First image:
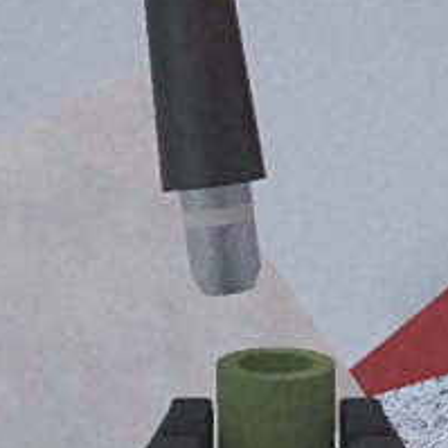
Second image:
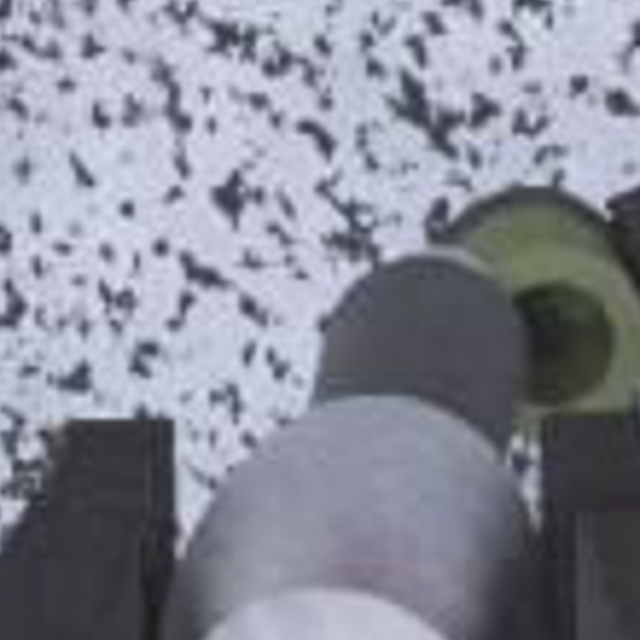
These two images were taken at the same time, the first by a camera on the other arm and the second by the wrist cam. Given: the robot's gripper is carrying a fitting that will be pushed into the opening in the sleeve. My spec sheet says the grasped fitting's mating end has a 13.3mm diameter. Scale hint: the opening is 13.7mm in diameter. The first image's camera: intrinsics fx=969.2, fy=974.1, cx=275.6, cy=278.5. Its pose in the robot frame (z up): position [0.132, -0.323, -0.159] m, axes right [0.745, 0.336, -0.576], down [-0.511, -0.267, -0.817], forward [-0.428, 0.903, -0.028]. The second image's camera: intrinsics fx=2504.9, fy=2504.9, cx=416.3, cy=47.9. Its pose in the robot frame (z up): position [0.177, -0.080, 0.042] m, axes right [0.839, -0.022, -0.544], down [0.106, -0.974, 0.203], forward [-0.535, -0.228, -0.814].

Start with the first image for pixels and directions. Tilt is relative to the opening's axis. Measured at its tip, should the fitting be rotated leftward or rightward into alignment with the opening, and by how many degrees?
Leftward, 7.1°

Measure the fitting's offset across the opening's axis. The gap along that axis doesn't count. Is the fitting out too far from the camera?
Yes

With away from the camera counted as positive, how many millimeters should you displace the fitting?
-11.8 mm
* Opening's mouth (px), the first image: (276, 362)
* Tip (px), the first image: (228, 290)
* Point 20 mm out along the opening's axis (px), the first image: (276, 251)
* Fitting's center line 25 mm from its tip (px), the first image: (210, 156)
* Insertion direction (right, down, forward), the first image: [0.00, 0.98, 0.19]
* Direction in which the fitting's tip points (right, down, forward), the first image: [0.12, 0.98, 0.17]
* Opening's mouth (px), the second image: (551, 344)
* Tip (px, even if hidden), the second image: (440, 301)
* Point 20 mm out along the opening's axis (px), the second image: (572, 396)
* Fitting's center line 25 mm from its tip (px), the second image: (421, 372)
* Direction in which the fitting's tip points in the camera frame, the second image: [0.08, -0.16, 0.98]
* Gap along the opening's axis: 10.8 mm
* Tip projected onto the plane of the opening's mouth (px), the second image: (434, 276)
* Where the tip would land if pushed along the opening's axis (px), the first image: (229, 345)
